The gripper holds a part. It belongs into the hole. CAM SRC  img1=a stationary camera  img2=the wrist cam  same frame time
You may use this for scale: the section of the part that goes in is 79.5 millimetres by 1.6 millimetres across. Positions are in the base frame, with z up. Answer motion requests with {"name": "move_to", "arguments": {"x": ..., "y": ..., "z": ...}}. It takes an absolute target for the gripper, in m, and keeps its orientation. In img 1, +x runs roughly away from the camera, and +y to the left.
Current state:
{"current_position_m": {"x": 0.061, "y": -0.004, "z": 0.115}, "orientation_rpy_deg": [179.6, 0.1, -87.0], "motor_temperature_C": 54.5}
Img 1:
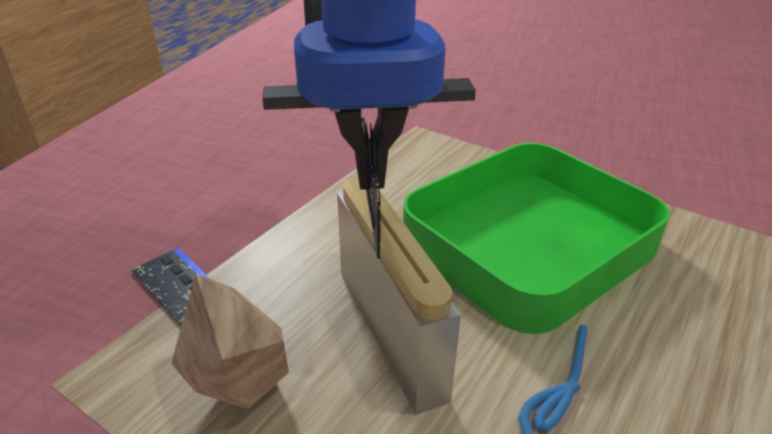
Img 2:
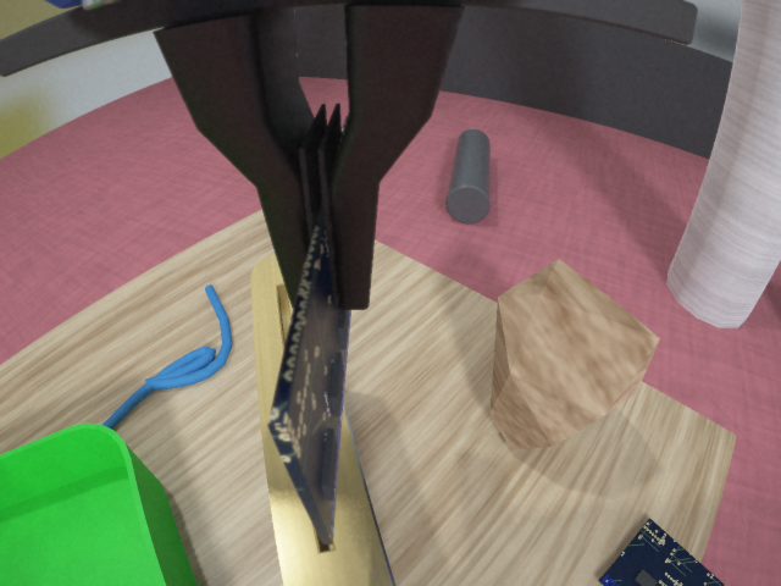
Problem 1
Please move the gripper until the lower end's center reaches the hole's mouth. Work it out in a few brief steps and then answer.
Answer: Now at {"x": 0.061, "y": -0.004, "z": 0.115}
Move by {"x": -0.002, "y": -0.013, "z": -0.016}
x: 0.061 - 0.002 = 0.059
y: -0.004 - 0.013 = -0.017
z: 0.115 - 0.016 = 0.099
=> {"name": "move_to", "arguments": {"x": 0.059, "y": -0.017, "z": 0.099}}
